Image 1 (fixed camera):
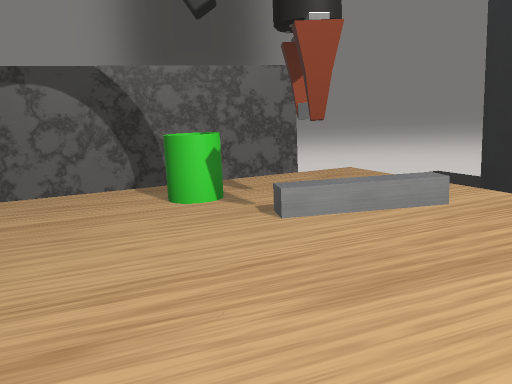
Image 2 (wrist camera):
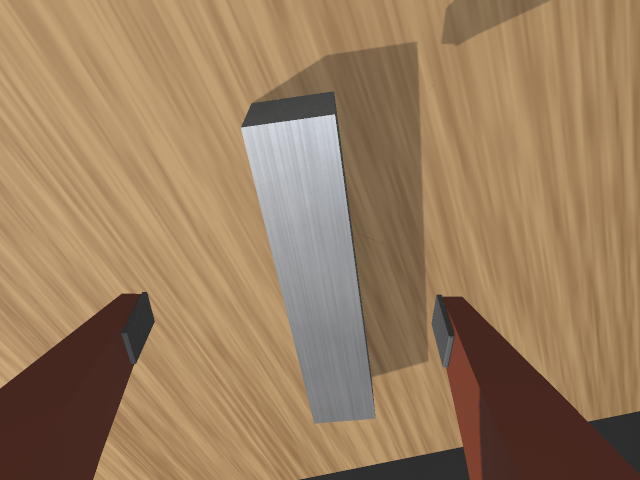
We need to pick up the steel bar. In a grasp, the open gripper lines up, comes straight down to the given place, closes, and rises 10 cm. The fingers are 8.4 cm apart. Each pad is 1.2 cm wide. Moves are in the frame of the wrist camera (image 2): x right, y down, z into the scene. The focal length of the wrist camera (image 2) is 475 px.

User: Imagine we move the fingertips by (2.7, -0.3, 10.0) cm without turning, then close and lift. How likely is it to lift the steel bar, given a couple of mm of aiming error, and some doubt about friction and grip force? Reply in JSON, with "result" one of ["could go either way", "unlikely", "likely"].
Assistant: {"result": "could go either way"}
